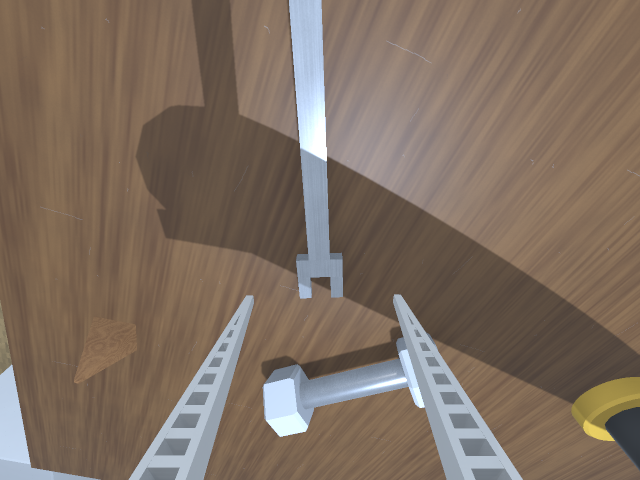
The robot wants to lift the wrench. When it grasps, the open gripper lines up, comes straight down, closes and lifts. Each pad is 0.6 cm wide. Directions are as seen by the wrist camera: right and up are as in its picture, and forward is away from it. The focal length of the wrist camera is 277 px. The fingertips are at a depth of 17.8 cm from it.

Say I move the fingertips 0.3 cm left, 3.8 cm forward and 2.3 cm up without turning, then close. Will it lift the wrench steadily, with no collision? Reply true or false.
true

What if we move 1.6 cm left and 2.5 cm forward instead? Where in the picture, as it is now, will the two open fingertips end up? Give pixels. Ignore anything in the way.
[240, 291] and [362, 290]

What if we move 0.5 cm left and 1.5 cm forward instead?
[251, 294] and [381, 293]

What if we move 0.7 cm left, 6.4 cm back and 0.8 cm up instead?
[199, 313] and [416, 312]
